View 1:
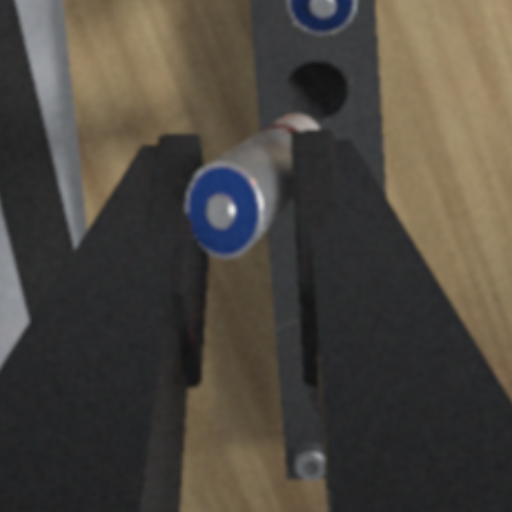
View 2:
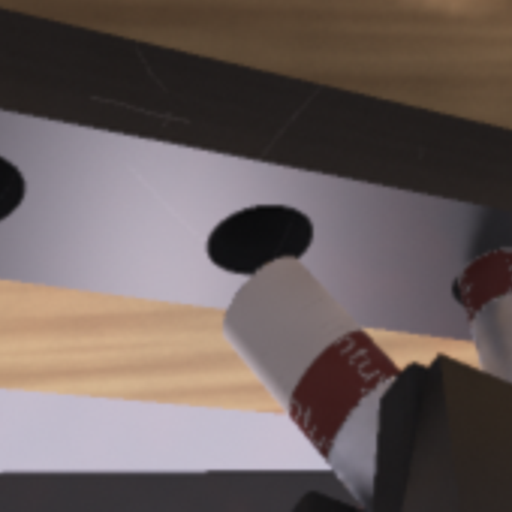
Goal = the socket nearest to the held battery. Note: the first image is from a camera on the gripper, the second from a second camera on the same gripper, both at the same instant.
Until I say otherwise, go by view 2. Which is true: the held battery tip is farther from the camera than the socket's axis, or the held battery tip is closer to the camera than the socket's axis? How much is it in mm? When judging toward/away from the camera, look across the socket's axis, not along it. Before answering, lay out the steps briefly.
View 2: tip at [261, 297], socket at [260, 240]
View 1: tip at [297, 145], socket at [317, 90]
Let g be the gap along the axis, d the offset away from view 2's camera, and s the offset to the right in view 2
s ≈ -0.5 mm
In view 2 it looks 5.6 mm out along the axis: 0.8 g + 0.6 d = 5.6
In view 1 it looks -5.1 mm across the axis (right is positive): 0.91 d - 0.41 s = -5.1
Solving: g = 11.4 mm, d = -5.8 mm
So: closer, 5.8 mm
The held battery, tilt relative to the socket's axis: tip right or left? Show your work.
Tip at [261, 297]
10 mm back along its center line: [319, 363]
If it were straight, that would be at [269, 387]
The difference has a component of 52.3 px right
At about 10.14 px/mm, that's 52.3 / 10.14 = 5.2 mm
Its rear end leans asin(5.2 / 10) = 31° that way, so its tip points left
So: left
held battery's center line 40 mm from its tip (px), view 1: [232, 201]
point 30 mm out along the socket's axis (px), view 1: [334, 206]
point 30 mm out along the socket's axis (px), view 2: [287, 508]
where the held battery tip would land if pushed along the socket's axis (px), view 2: [253, 209]
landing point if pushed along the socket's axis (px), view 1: [294, 106]
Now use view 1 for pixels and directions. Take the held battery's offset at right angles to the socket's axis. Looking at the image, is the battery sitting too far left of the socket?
Yes
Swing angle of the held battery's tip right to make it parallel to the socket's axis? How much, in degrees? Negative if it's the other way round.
-13
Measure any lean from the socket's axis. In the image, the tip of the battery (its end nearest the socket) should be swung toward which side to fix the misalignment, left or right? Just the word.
left
